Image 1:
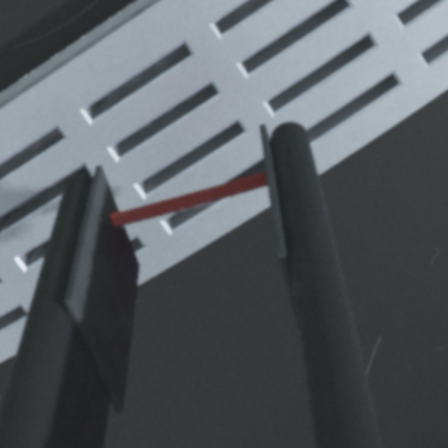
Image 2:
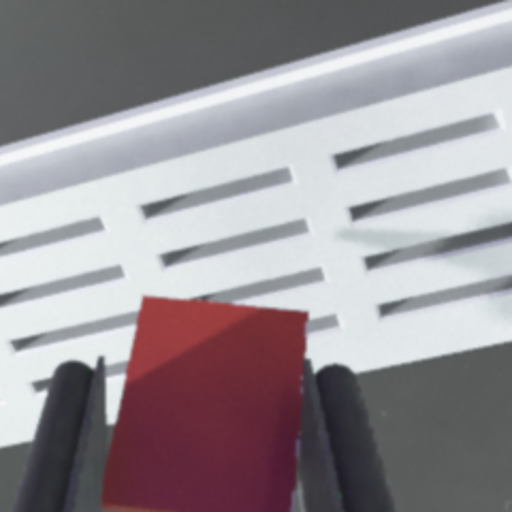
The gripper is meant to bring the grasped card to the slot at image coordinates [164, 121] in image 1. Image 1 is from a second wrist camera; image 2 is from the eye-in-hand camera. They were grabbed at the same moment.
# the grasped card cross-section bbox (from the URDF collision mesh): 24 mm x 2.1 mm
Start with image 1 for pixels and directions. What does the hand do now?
Swing the grasped card's tail end 3° to the right and 20° away from the viewer, pivoting on its leading end. Turn it 18° anticlockwise, as seen from its tail end. Move the grasped card 7.6 mm to the left and 9.0 mm toward the viewer. Then push it straight in.
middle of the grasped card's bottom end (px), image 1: x=196, y=200
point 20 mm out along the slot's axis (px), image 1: x=158, y=150
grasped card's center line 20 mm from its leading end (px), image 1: x=193, y=200
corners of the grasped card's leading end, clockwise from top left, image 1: x=131, y=212, x=258, y=177, x=261, y=188, x=134, y=223
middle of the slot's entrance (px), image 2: x=251, y=292
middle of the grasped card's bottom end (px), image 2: x=225, y=306
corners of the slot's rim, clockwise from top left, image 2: x=178, y=302, x=321, y=268, x=326, y=282, x=183, y=315
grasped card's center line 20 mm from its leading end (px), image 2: x=206, y=431
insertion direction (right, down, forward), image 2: [0.10, -0.48, 0.87]
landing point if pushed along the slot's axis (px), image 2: x=229, y=234
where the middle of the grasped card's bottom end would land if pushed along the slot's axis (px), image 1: x=197, y=167
